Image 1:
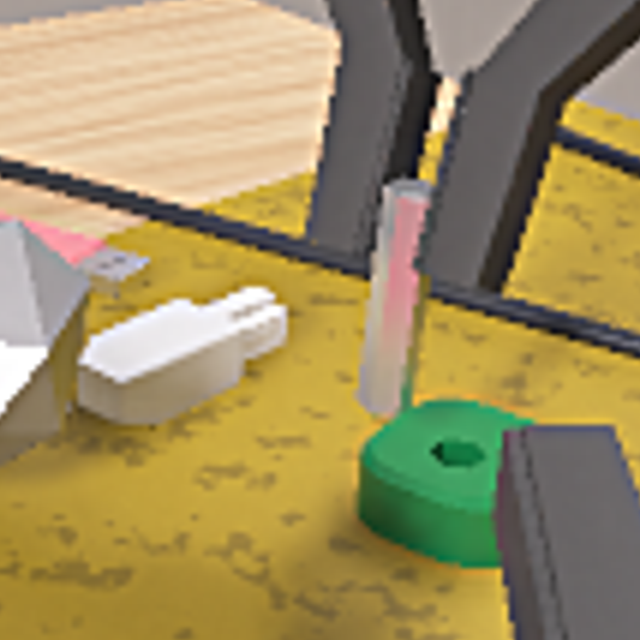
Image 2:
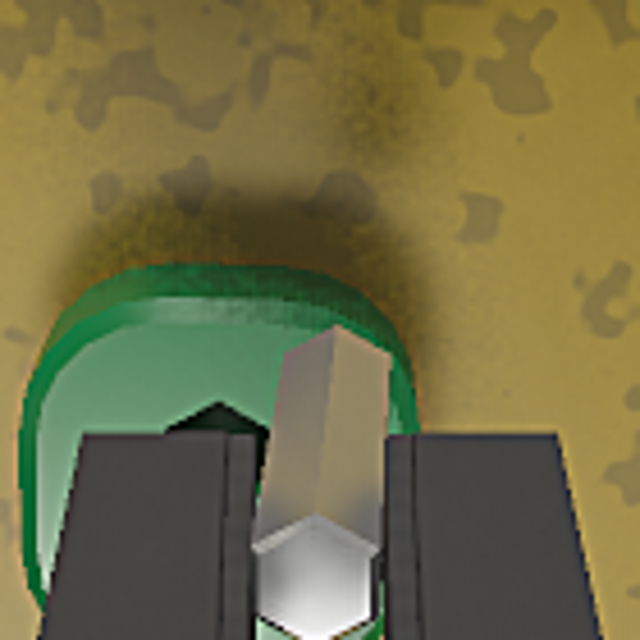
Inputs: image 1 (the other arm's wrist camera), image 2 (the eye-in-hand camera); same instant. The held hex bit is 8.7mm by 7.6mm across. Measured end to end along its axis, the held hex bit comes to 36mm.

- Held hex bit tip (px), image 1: [383, 405]
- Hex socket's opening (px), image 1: [457, 453]
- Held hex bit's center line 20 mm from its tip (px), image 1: [400, 287]
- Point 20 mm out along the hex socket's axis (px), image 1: [469, 340]
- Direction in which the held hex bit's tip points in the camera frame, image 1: [-0.08, 0.87, 0.48]
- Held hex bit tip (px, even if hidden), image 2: [337, 380]
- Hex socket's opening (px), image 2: [218, 459]
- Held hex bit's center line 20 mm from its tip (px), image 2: [326, 483]
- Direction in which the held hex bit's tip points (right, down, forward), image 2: [0.04, -0.34, 0.94]
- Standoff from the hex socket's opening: 9.6 mm
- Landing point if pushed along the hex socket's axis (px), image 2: [336, 343]
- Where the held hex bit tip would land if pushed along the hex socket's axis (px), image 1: [379, 459]
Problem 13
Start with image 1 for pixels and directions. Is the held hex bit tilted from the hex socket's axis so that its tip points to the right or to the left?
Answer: Left
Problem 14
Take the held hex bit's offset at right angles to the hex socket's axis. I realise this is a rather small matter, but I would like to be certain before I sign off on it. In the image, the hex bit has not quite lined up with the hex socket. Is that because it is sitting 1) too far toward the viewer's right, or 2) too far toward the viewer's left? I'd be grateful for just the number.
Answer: 2
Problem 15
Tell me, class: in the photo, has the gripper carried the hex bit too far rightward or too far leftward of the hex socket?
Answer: It has carried it too far leftward.
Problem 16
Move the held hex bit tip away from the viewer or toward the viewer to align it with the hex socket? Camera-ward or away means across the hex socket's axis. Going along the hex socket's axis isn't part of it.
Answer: Away
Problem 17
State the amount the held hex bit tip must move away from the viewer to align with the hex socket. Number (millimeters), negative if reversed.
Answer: +4.0
